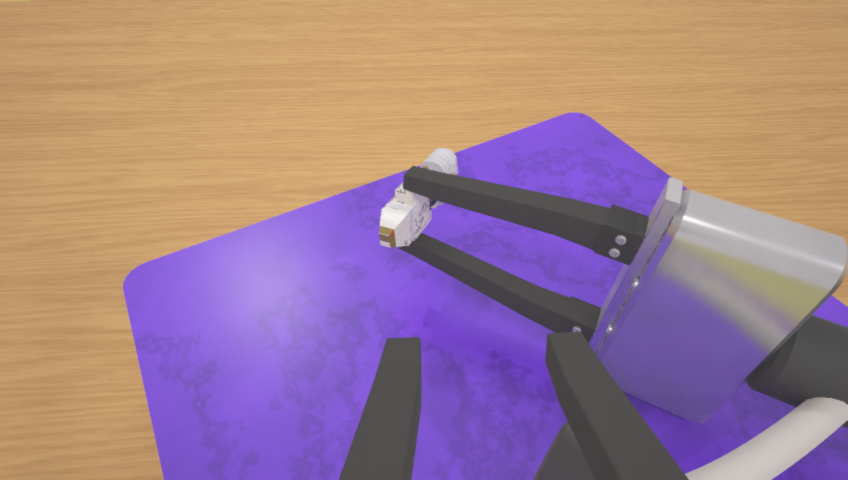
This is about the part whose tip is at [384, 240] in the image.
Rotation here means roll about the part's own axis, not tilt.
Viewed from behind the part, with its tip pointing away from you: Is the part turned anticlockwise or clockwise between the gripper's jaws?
clockwise
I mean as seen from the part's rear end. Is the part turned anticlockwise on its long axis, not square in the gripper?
no
